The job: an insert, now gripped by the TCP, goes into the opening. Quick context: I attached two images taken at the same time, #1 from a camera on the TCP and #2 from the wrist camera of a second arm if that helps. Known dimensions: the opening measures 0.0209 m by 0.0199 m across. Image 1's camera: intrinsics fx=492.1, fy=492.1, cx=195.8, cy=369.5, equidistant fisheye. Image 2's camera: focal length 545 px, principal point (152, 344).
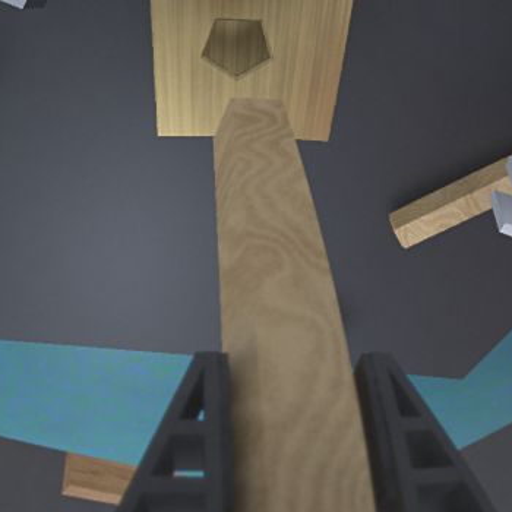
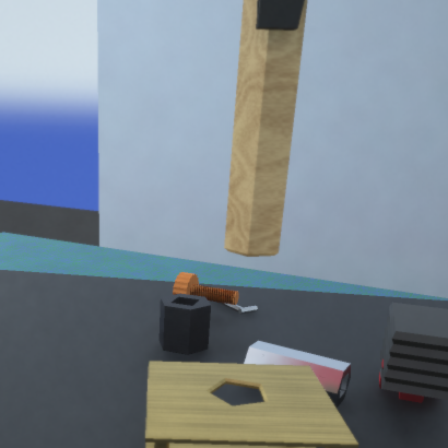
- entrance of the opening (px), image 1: (238, 47)
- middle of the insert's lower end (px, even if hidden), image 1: (253, 126)
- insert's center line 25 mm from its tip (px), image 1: (265, 190)
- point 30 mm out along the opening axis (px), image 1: (245, 85)
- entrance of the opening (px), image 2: (238, 391)
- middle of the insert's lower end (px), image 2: (252, 252)
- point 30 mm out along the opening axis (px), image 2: (245, 315)
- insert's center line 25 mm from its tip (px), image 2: (259, 174)
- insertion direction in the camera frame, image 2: [-0.03, 0.93, 0.37]
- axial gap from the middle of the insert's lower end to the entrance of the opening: 52.5 mm
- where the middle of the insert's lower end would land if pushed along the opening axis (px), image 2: (238, 391)
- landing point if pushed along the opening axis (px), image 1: (238, 47)

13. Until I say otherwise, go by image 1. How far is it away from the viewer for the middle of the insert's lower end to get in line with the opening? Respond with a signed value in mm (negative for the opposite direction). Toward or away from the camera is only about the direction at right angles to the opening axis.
0.0

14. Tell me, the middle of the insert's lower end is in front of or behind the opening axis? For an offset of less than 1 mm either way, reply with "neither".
neither
